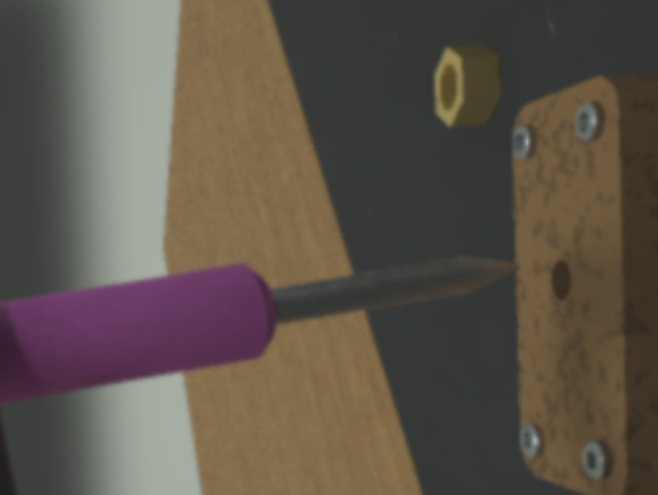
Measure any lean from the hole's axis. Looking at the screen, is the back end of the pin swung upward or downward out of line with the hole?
downward
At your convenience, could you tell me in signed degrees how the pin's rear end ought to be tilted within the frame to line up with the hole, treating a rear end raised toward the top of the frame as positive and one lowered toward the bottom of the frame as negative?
+6°
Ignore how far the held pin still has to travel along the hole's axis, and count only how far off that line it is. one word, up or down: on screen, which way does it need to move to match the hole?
down
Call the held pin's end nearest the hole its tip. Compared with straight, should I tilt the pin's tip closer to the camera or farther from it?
Closer to the camera.
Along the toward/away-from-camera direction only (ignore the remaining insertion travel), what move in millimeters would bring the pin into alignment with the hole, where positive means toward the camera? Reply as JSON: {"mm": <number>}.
{"mm": -5}
